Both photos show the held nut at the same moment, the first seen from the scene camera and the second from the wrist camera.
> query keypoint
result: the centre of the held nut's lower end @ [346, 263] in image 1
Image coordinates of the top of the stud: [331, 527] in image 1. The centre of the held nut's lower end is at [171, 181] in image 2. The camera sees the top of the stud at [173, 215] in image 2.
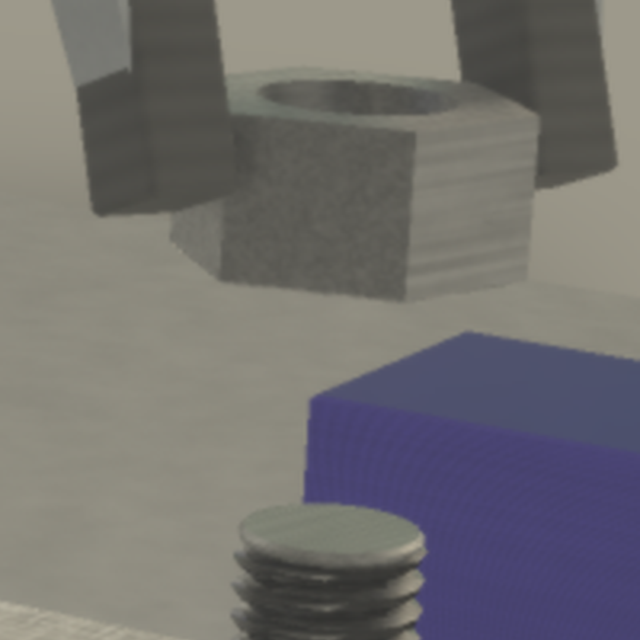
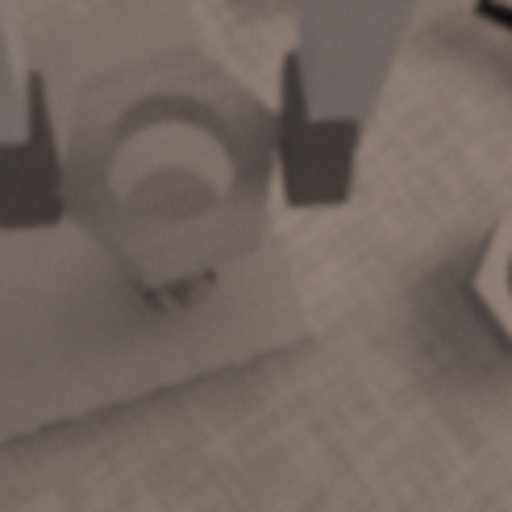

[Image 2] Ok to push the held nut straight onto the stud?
Yes. It's lined up and straight, so guide it straight on.
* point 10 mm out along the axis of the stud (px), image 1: [339, 409]
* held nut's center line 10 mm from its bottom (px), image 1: [354, 141]
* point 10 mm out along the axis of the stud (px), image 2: [173, 201]
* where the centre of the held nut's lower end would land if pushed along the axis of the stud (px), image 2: [172, 215]
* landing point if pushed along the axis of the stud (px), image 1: [330, 527]
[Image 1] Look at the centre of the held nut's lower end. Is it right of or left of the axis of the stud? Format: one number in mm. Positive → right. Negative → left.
-0.1
